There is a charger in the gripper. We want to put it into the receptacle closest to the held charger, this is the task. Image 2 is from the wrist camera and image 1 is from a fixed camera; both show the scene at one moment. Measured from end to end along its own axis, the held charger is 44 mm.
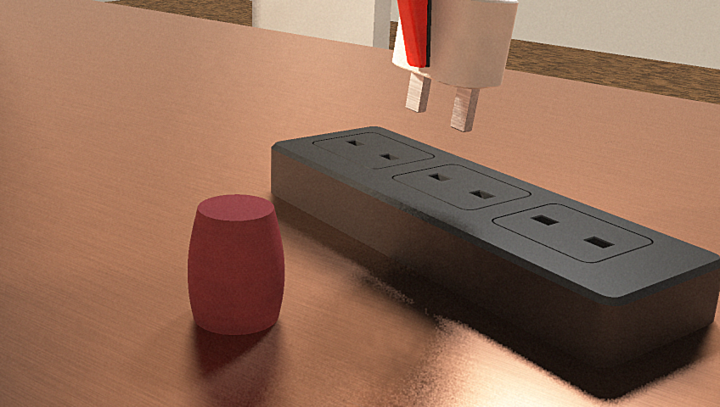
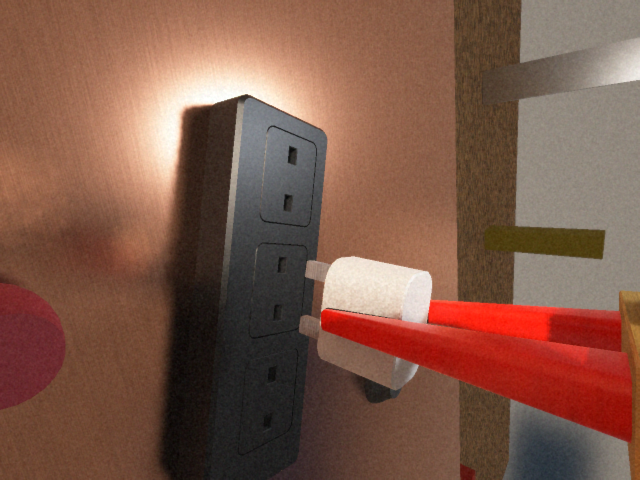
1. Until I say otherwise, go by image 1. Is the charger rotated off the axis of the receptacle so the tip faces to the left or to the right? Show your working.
Tip at (437, 119)
30 mm back along its center line: (453, 33)
If it were straight, that would be at (444, 32)
The difference has a component of 9.3 px to the right
At about 3.03 px/mm, that's 9.3 / 3.03 = 3.1 mm
Its rear end leans asin(3.1 / 30) = 6° that way, so its tip points to the left
=> left
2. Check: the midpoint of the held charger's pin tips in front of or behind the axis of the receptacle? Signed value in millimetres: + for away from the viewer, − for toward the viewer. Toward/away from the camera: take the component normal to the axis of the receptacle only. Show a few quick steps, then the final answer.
Image 1: tip at (437, 119), receptacle at (460, 185)
Image 2: tip at (305, 295), receptacle at (280, 289)
Let g be the gap along the axis, d the offset away from image 1's camera, and s the offset to the right in image 1
s ≈ -9.9 mm
In image 1 it looks 21.8 mm out along the axis: 0.95 g + 0.32 d + 0.01 s = 21.8
In image 2 it looks 0.4 mm across the axis (down is positive): -0.85 d + 0.53 s = 0.4
Solving: g = 25.3 mm, d = -6.6 mm
=> -6.6
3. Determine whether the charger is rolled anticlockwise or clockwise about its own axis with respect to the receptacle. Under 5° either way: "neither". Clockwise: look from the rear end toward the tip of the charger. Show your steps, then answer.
Across its tip, its midline runs from (409, 107) to (467, 132)
Matched to the receptacle, that would run from (411, 107) to (465, 132)
So it's rolled about 3° anticlockwise
=> neither
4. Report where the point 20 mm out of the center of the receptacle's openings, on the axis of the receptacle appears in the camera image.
(465, 131)
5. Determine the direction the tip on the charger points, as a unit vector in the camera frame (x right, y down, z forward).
[-0.14, 0.92, 0.36]
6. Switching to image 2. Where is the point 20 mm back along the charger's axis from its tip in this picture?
(348, 309)
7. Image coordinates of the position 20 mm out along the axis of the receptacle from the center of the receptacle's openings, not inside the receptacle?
(313, 296)
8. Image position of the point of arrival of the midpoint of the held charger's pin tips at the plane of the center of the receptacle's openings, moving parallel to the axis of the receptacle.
(261, 285)
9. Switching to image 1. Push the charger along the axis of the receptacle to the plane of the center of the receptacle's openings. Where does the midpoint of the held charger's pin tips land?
(432, 189)
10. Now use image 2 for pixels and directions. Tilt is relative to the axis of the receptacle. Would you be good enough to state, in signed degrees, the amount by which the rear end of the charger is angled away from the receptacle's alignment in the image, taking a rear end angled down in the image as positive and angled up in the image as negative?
+3°
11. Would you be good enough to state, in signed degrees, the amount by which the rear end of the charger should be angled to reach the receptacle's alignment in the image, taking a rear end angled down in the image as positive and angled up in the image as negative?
-3°
